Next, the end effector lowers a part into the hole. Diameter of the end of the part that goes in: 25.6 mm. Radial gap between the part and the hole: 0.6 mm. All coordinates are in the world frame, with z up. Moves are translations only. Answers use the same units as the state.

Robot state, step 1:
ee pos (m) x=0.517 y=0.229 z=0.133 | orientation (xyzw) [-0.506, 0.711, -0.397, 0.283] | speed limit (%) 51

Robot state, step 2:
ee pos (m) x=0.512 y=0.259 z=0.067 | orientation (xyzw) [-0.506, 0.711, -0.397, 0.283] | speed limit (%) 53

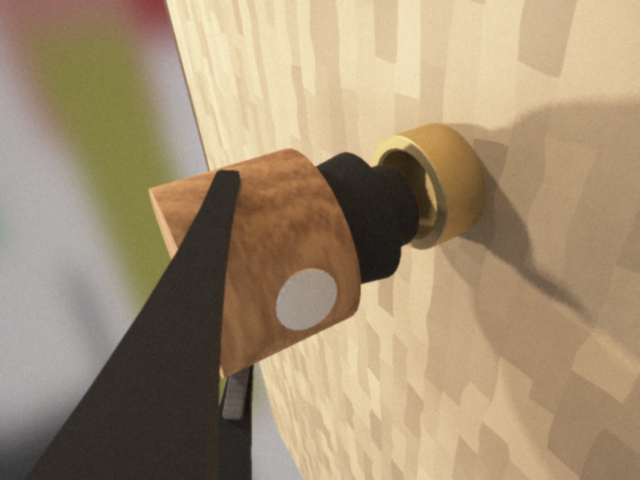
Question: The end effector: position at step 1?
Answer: x=0.517 y=0.229 z=0.133
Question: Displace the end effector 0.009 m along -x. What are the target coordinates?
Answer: x=0.503 y=0.259 z=0.067
